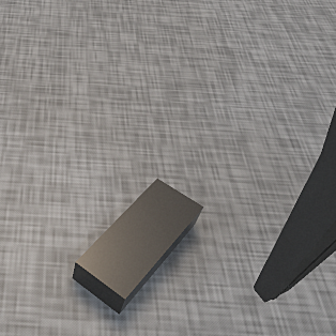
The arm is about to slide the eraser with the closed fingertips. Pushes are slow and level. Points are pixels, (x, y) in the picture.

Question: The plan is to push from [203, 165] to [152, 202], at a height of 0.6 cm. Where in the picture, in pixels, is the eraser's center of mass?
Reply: [139, 241]

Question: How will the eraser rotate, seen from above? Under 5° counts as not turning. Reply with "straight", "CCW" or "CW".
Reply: CCW
